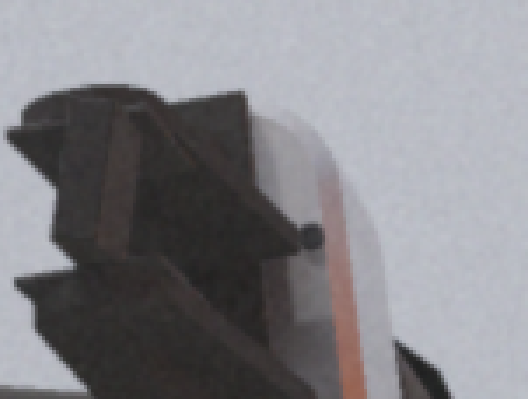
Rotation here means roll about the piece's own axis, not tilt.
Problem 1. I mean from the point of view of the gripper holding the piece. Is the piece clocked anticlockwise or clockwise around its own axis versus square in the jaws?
Anticlockwise

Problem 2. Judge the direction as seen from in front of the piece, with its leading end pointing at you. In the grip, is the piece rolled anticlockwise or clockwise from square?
Clockwise

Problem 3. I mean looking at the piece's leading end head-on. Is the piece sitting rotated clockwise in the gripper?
Yes

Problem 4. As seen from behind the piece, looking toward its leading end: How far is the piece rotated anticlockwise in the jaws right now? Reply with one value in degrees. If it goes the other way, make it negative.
13
